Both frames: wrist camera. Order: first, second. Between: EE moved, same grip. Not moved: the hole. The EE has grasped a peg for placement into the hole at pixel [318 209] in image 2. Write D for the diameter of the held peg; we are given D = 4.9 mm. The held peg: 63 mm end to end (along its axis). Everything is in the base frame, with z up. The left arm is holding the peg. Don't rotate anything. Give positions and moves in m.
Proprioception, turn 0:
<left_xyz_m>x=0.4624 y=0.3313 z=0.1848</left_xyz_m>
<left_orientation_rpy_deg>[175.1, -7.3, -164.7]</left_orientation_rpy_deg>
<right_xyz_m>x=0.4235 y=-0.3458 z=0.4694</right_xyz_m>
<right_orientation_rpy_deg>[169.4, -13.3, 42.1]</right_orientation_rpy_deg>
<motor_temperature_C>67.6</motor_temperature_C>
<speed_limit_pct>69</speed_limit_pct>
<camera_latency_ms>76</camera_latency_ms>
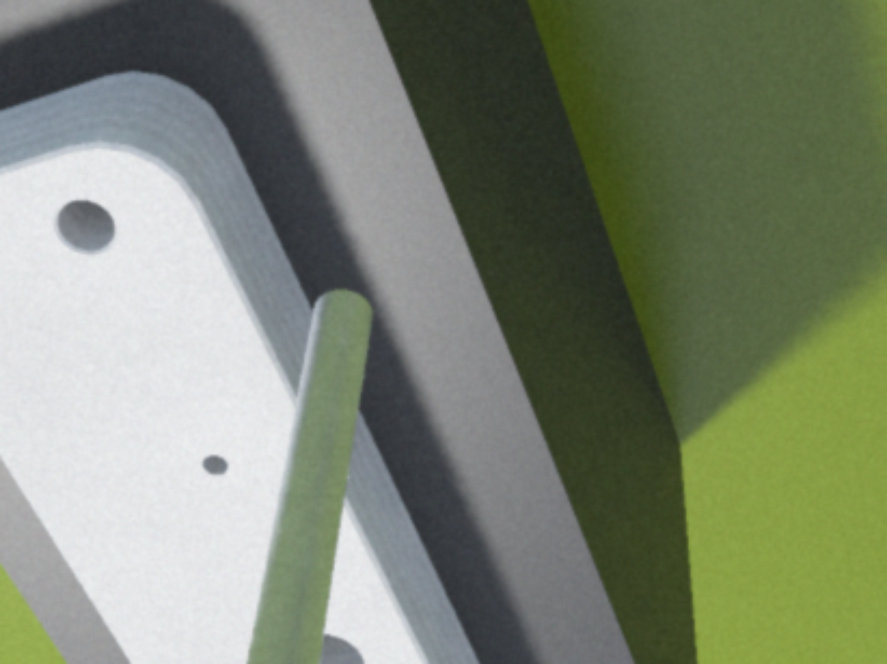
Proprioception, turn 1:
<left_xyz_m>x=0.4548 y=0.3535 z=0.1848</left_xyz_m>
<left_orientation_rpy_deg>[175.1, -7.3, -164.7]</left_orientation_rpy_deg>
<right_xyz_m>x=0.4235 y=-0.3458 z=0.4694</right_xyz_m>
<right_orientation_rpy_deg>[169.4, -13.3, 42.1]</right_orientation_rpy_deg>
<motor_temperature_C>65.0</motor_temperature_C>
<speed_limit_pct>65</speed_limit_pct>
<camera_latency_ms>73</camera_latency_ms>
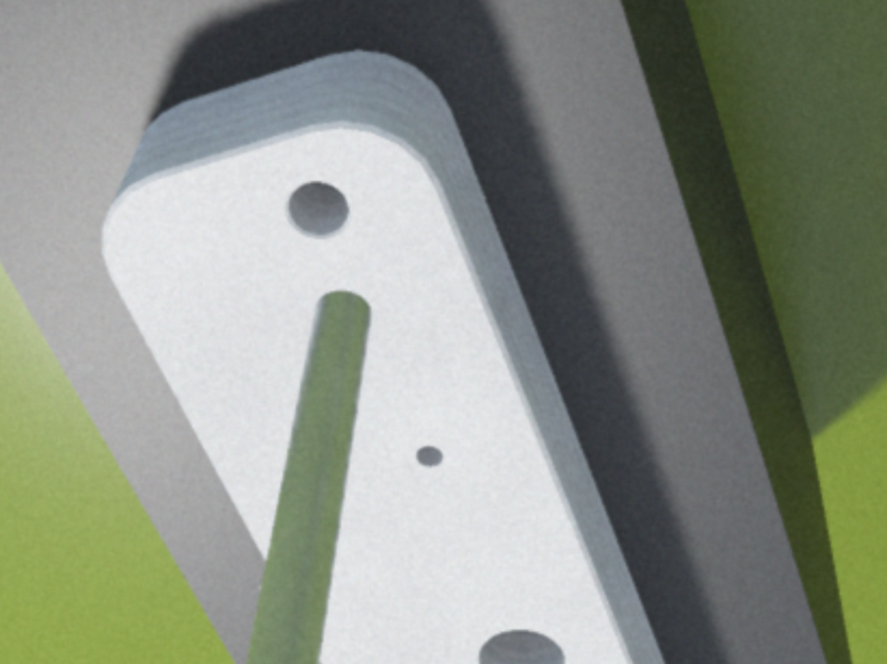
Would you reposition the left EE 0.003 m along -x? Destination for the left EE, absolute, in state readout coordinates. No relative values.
x=0.4518 y=0.3535 z=0.1848
